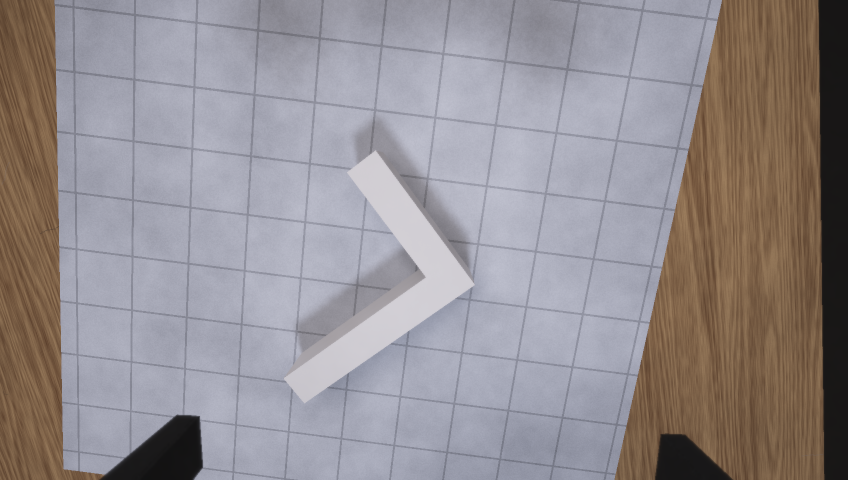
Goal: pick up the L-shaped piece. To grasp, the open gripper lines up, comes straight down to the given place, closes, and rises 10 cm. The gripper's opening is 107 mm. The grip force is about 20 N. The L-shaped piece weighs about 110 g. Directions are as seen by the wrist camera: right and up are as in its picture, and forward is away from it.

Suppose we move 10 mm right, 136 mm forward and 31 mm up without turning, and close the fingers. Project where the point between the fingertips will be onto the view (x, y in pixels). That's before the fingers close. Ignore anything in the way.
[443, 274]

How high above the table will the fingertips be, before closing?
31 mm

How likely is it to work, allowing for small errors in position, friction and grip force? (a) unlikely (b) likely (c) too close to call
c

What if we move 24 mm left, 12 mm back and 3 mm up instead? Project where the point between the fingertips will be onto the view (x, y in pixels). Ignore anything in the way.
[311, 463]

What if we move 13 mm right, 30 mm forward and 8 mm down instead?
[469, 429]
